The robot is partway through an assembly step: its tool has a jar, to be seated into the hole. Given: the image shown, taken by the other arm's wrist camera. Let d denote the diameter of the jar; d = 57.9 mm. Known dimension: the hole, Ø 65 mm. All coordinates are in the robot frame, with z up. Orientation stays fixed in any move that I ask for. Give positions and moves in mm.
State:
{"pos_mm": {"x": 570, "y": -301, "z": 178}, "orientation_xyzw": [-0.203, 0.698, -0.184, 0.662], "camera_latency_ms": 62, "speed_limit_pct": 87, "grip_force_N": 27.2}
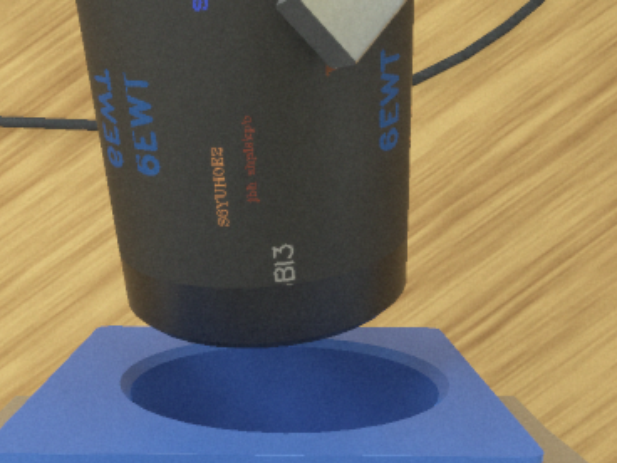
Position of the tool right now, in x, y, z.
{"x": 570, "y": -301, "z": 178}
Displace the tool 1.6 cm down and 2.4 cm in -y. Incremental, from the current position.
{"x": 0, "y": -24, "z": -16}
